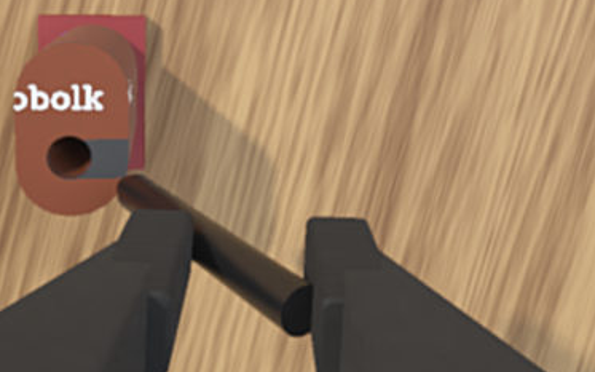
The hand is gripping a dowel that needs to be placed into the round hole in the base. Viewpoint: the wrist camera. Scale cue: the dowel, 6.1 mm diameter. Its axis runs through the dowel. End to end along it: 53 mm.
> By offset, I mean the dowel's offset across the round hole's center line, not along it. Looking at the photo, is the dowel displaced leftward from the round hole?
No
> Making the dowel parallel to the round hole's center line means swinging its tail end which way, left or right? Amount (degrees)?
24° left
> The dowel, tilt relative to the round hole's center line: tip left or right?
Left
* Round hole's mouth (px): (69, 157)
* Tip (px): (126, 185)
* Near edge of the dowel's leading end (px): (129, 176)
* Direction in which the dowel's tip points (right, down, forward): [-0.55, -0.10, 0.83]
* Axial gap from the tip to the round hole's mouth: 6.7 mm
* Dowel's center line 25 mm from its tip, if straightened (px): (116, 237)
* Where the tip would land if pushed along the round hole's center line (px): (128, 175)
